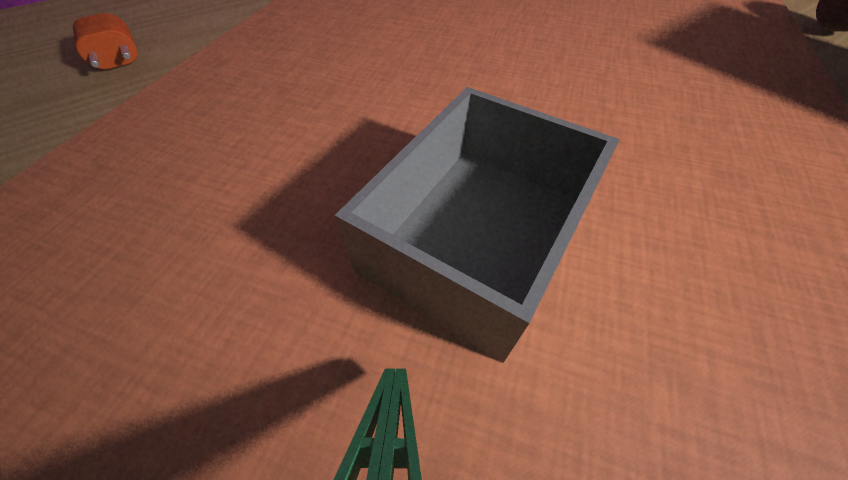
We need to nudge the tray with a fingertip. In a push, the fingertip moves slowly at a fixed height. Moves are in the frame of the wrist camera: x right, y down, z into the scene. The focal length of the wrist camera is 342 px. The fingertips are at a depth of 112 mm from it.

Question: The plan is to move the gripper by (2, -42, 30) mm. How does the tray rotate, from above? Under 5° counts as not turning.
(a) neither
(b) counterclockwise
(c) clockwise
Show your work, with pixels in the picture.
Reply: The push goes from (395, 375) to (406, 246).
In the picture, it goes mostly up.
The center of mass is at (481, 214). Projected to the push's height, it's at (480, 218).
The push's line passes left of the center of mass.
Pushing up, left of the center of mass, turns it clockwise.
Answer: c

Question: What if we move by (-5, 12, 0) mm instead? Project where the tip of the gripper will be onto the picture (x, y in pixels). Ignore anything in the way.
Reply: (379, 412)
